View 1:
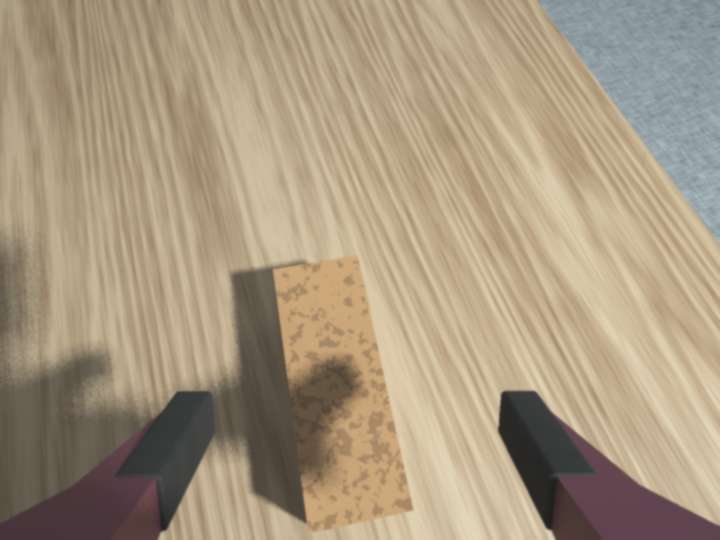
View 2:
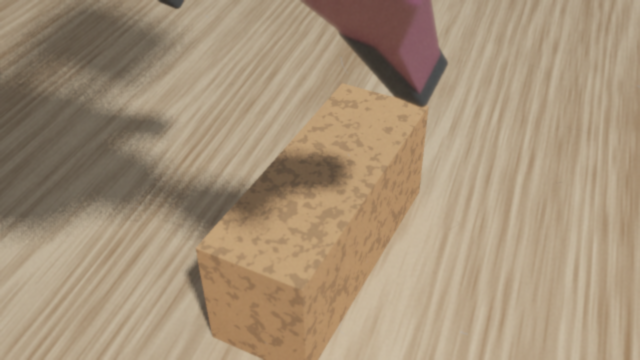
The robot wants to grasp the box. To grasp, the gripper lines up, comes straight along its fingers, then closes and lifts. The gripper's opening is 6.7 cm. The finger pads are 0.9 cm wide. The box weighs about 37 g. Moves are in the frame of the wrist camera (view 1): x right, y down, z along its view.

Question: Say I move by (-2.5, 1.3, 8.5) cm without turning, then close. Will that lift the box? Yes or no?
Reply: No
